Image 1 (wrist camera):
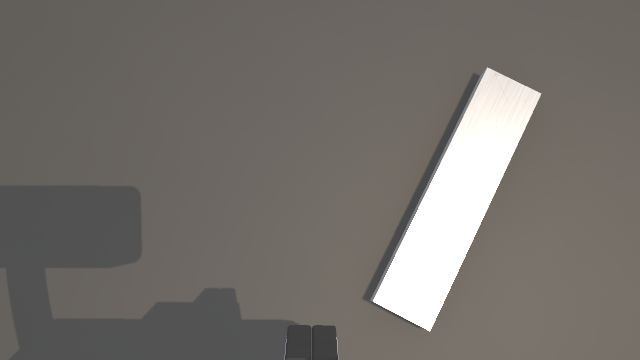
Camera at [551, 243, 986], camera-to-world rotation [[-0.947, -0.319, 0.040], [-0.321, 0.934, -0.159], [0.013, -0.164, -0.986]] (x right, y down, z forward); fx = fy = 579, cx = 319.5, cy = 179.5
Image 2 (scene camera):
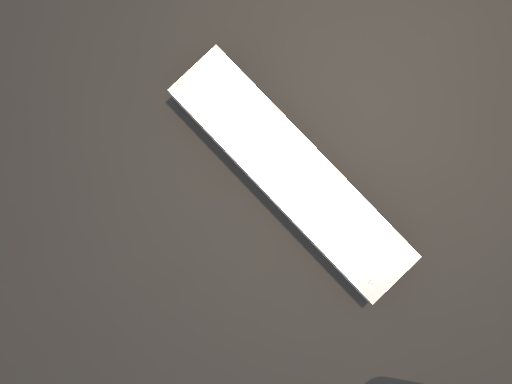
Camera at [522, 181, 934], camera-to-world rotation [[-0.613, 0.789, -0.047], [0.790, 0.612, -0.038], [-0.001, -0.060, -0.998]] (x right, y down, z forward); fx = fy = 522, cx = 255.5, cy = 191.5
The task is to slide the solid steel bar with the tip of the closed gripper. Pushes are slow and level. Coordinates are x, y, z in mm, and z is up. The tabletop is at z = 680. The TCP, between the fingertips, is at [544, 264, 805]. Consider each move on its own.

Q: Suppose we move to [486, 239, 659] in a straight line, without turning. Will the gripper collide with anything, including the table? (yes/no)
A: yes

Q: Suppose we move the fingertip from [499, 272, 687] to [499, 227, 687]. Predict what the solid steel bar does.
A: It slides along with almost no turn.

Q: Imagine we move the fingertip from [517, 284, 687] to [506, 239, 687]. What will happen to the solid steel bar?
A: It slides along with almost no turn.

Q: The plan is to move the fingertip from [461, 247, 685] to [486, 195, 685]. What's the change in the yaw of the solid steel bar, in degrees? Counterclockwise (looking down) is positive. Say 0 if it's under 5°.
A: -12

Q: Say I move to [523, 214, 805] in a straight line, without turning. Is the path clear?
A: Yes.

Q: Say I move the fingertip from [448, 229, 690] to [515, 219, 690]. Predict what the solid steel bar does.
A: It slides, and turns clockwise by about 30° (seen from above).

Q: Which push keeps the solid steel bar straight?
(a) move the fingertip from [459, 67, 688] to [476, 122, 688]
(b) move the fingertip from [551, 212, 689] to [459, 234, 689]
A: (a)

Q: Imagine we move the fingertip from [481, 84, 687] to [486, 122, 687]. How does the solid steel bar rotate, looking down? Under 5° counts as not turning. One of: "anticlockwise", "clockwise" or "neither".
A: neither

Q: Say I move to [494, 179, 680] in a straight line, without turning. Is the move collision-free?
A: No.

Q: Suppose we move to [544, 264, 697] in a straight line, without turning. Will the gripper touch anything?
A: No
